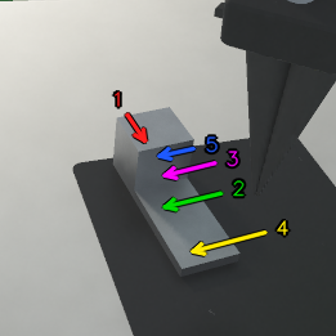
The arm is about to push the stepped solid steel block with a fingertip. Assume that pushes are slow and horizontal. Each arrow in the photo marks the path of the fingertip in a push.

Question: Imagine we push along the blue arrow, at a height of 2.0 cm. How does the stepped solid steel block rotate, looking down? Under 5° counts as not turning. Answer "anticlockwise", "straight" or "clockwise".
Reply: anticlockwise
